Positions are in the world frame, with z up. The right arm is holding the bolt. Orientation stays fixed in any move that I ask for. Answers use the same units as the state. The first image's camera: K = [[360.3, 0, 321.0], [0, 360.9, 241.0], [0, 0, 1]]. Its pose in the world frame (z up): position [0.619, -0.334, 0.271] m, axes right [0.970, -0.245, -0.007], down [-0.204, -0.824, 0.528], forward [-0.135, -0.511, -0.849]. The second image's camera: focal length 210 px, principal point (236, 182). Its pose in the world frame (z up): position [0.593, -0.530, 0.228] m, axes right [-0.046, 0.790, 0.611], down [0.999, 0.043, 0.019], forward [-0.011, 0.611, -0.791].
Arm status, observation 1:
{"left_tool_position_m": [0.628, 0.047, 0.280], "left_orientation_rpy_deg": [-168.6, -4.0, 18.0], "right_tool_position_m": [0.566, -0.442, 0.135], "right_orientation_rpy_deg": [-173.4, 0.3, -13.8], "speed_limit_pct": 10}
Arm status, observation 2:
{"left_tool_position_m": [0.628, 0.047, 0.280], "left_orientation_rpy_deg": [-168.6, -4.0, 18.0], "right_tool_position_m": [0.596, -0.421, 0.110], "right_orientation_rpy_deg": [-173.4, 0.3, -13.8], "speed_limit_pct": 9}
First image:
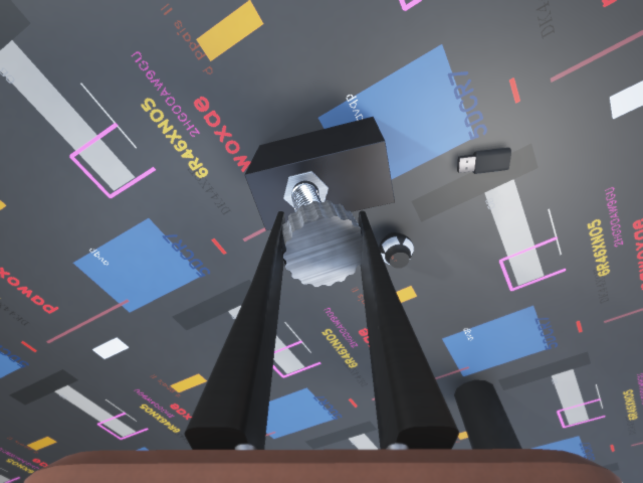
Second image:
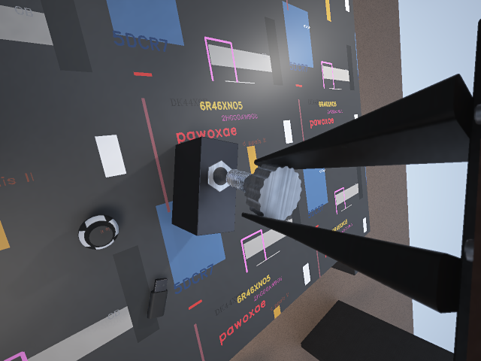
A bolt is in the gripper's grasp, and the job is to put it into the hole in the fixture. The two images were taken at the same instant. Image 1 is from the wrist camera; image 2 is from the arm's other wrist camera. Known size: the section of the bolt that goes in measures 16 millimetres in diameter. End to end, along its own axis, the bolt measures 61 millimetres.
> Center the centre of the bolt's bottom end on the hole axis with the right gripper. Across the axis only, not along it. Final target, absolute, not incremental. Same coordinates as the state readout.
[0.595, -0.426, 0.110]
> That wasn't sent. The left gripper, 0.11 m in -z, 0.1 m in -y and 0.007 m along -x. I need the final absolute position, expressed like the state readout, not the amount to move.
[0.621, -0.053, 0.170]
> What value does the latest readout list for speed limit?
9%
